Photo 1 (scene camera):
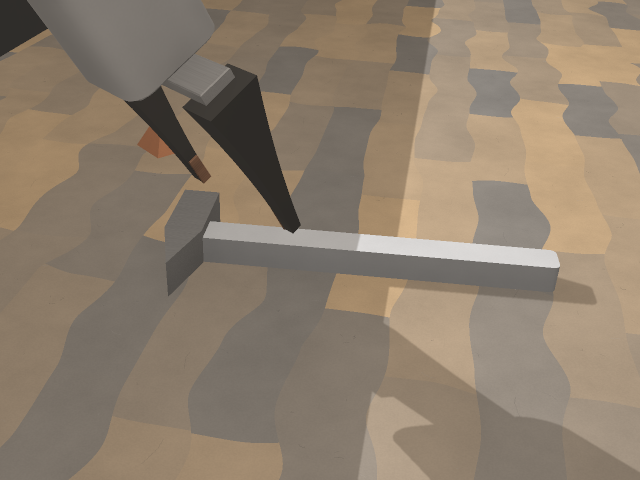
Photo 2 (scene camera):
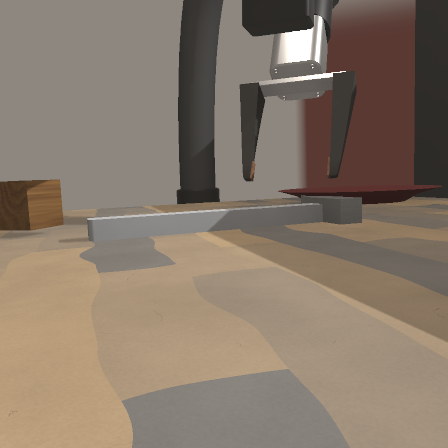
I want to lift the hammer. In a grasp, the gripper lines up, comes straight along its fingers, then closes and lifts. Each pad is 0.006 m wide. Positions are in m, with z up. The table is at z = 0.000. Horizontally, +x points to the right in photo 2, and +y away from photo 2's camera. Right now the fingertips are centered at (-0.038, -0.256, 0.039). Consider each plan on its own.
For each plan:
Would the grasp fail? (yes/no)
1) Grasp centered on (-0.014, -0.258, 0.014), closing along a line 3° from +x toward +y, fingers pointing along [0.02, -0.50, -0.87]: yes
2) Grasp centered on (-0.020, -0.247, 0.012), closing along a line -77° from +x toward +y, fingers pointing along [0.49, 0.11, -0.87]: no
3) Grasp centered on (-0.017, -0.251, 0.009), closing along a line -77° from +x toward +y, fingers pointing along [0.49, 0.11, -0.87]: no
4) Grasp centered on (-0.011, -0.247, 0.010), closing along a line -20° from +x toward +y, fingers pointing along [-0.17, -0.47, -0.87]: no
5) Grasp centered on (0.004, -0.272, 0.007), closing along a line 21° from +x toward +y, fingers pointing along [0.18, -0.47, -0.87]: no
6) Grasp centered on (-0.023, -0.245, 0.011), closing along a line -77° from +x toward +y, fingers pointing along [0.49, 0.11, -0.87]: no
